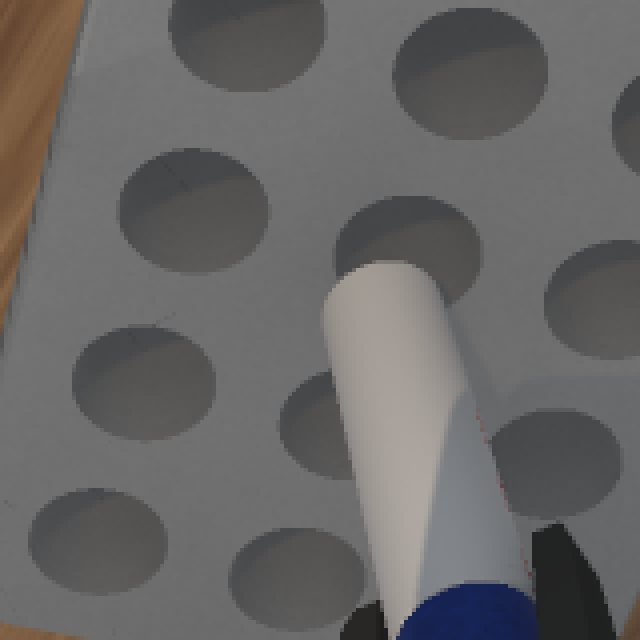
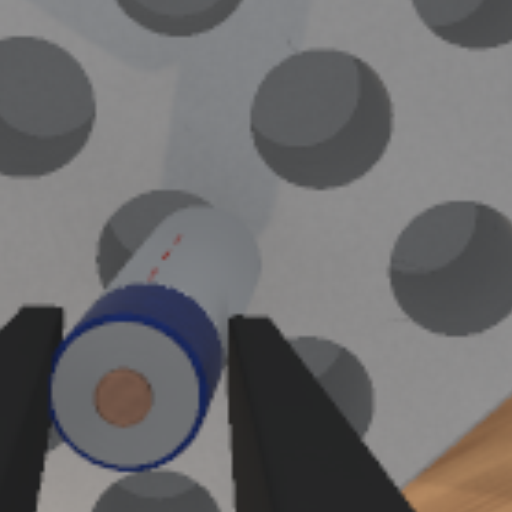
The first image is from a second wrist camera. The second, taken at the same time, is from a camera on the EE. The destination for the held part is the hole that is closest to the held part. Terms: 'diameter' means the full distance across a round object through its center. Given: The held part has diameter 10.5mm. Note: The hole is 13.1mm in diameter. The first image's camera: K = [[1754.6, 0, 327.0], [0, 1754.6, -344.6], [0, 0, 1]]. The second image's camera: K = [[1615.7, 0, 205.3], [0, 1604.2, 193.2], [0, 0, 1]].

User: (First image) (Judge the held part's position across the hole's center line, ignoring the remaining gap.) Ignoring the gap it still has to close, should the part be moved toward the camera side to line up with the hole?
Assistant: Yes
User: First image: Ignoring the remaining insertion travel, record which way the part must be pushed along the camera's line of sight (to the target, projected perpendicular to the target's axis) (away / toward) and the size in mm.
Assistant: Toward, 2 mm
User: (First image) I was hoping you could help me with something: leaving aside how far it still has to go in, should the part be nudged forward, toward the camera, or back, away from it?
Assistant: forward
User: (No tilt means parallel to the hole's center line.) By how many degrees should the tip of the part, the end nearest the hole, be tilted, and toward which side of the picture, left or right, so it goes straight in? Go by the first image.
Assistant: 8° to the right
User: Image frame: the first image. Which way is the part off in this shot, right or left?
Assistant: It's off to the left.
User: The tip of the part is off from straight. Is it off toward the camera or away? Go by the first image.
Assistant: away
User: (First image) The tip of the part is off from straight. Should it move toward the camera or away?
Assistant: toward
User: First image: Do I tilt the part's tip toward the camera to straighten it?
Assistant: Yes.
